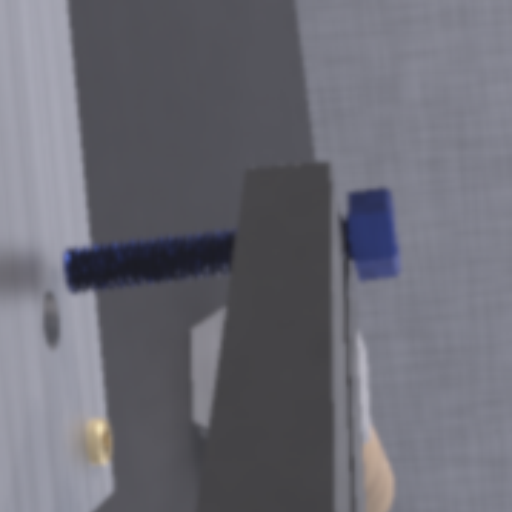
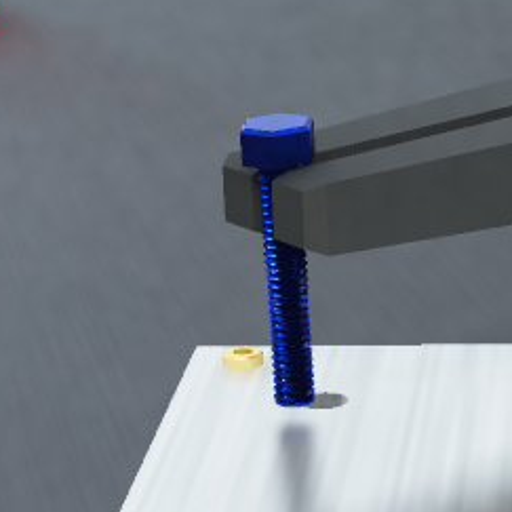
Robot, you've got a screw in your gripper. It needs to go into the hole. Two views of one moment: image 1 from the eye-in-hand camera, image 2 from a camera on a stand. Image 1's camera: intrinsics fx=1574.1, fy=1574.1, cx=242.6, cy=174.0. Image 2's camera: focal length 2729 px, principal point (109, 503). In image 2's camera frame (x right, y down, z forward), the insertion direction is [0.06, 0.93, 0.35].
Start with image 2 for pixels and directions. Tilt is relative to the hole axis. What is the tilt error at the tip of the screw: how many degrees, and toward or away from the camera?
2° away from the camera
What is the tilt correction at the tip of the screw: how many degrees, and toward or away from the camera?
2° toward the camera
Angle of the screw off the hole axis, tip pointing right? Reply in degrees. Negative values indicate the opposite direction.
1
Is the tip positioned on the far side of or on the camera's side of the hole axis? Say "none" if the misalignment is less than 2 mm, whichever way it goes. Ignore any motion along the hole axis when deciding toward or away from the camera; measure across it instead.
Camera's side
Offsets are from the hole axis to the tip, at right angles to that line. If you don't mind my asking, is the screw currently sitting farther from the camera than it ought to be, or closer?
closer
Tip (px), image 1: (68, 271)
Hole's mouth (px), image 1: (51, 320)
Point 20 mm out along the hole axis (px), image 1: (298, 301)
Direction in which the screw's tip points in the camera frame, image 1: [-0.98, 0.12, 0.13]
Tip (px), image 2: (295, 401)
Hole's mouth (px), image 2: (322, 400)
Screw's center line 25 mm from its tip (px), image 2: (277, 141)
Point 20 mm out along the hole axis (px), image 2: (315, 194)
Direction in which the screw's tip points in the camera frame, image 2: [0.09, 0.92, 0.38]
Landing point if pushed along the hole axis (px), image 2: (295, 413)
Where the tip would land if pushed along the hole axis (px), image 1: (54, 272)
